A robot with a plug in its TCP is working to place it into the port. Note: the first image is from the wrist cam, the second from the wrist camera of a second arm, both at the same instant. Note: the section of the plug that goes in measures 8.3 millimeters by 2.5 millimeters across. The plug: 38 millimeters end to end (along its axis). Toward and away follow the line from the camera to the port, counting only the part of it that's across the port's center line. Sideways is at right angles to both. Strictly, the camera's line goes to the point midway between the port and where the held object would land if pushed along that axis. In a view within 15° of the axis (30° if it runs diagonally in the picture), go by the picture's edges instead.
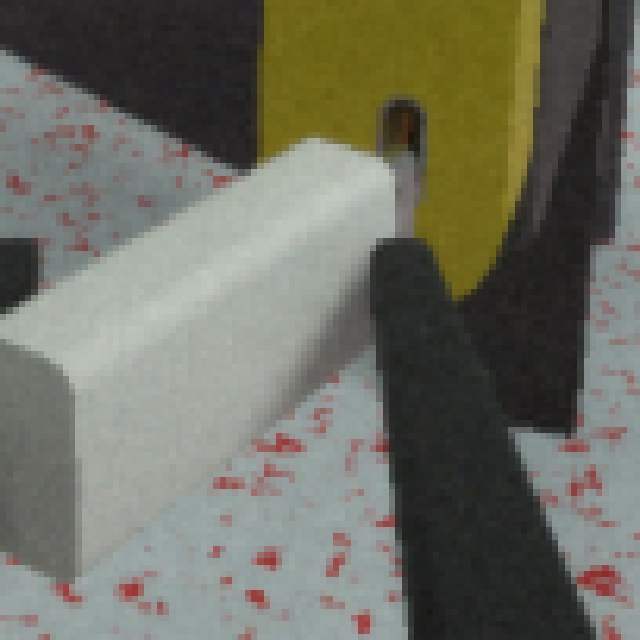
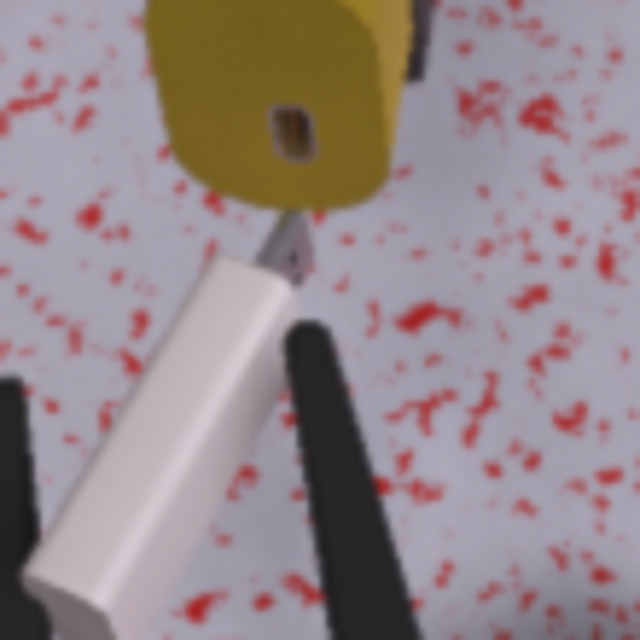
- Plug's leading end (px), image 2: x=300, y=233
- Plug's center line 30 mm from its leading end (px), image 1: x=126, y=387

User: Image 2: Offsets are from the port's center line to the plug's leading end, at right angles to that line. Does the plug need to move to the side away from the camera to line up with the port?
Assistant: Yes

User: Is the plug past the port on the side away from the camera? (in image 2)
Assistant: No
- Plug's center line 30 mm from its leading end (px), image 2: x=126, y=532
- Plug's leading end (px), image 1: x=402, y=199
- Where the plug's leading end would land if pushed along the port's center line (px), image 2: x=318, y=125
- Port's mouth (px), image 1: x=401, y=153

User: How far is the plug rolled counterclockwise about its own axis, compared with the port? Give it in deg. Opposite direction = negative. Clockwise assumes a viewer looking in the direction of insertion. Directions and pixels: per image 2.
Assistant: 2
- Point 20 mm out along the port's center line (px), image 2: x=257, y=336
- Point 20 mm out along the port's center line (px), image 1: x=336, y=275
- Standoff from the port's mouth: 10.8 mm
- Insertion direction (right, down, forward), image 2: [0.12, -0.83, 0.55]
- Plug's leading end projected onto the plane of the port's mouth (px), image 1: x=432, y=139
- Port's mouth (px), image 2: x=293, y=132

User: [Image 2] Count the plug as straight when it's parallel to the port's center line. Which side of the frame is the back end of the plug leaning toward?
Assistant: Left

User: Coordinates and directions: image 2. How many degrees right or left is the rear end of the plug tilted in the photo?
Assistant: 19° left.

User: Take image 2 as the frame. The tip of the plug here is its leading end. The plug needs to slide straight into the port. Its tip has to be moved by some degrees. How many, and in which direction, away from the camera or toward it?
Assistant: 3 degrees, away from the camera.
